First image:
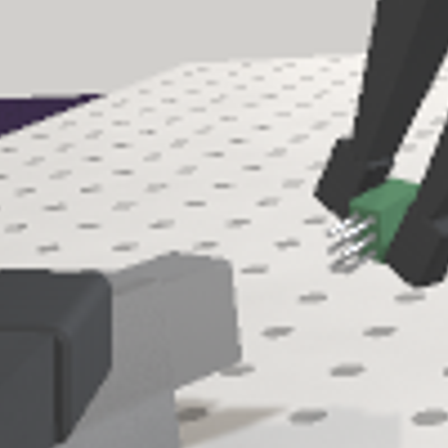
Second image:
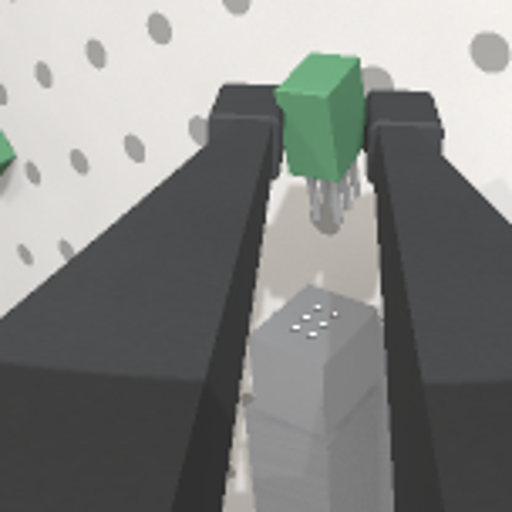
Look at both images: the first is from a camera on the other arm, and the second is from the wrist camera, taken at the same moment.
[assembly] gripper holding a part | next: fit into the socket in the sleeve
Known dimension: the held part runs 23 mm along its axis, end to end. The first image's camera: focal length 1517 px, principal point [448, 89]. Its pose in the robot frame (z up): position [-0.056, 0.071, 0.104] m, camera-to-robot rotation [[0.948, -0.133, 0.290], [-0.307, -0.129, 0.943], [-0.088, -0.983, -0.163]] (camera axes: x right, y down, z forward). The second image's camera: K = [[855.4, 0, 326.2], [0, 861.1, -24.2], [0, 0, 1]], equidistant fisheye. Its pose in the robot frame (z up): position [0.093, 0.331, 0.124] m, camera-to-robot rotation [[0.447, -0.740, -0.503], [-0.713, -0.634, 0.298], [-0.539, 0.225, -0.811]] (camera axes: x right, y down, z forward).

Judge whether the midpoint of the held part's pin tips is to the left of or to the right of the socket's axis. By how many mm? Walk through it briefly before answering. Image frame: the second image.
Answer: Tip at [337, 206], socket at [315, 322]
Gap along the axis ≈ 27.2 mm
Pushed straight in, it lands at [340, 344]
Its miss has a component of 24.6 px right
Scale that way ≈ 5.86 px/mm
Offset = 24.6 / 5.86 = 4.2 mm
Answer: 4.2 mm right
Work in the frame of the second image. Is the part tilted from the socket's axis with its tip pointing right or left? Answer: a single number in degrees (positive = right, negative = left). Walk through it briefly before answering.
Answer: Tip at [337, 206]
20 mm back along its center line: [320, 93]
If it were straight, that would be at [335, 85]
The difference has a component of 14.4 px left
At about 7.0 px/mm, that's 14.4 / 7.0 = 2.1 mm
Its tail end leans asin(2.1 / 20) = 6° that way, so its tip points right
Answer: 6
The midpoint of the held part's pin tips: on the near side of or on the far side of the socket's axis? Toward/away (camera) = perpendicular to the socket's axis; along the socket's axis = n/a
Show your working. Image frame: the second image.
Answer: The second image: tip at [337, 206], socket at [315, 322]
The first image: tip at [336, 253], socket at [207, 305]
Let g be the gap along the axis, d the offset away from the second image's camera, and s the offset to the right in the second image
s ≈ 4.2 mm
In the second image it looks 17.6 mm out along the axis: 0.79 g + 0.61 d - 0.01 s = 17.6
In the first image it looks 26.0 mm out along the axis: 0.78 g - 0.51 d + 0.36 s = 26.0
Solving: g = 27.2 mm, d = -6.4 mm
Answer: Near side
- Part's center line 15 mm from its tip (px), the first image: [385, 222]
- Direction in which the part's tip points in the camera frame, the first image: [-0.58, 0.32, -0.75]
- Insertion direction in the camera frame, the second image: [0.02, 0.97, 0.25]
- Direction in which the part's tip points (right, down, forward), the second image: [0.12, 0.93, 0.35]
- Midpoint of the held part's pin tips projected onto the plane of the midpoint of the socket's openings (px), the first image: [232, 293]
